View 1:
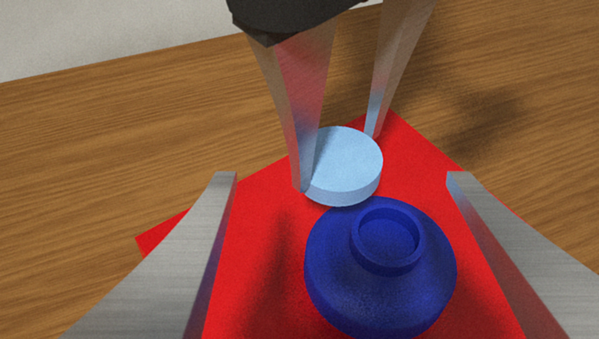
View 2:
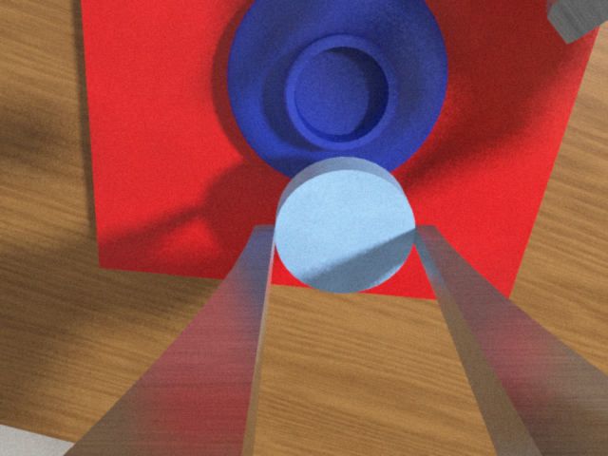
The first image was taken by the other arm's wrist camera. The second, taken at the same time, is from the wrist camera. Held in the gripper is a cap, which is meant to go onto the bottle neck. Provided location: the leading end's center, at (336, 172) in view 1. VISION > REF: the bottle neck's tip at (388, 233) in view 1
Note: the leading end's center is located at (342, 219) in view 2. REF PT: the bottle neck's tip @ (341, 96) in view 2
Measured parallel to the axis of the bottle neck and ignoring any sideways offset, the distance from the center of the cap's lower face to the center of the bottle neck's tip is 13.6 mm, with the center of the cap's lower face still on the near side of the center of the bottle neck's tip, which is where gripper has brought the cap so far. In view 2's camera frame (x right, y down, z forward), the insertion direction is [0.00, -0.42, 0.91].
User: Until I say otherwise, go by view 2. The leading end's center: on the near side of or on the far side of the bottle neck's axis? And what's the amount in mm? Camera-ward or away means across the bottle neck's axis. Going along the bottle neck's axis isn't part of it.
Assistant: 36.9 mm to the far side
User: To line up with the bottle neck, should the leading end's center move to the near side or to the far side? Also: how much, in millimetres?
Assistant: 36.9 mm to the near side
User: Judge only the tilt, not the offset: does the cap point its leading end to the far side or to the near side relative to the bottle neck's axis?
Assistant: near side
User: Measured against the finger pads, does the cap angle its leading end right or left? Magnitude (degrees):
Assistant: 0°
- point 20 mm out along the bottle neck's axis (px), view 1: (396, 210)
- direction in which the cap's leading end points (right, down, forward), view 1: [-0.01, 0.65, 0.76]
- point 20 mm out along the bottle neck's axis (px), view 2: (346, 109)
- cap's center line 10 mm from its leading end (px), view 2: (344, 233)
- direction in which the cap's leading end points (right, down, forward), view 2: [0.00, -0.47, 0.88]
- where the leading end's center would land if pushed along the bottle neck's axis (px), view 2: (339, 203)
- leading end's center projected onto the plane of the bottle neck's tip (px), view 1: (334, 188)
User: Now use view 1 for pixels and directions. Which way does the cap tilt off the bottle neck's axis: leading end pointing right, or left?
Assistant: right
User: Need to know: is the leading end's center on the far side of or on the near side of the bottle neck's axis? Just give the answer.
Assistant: far side
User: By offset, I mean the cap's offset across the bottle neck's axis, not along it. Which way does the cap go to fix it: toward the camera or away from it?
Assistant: Toward the camera, 19.3 mm.
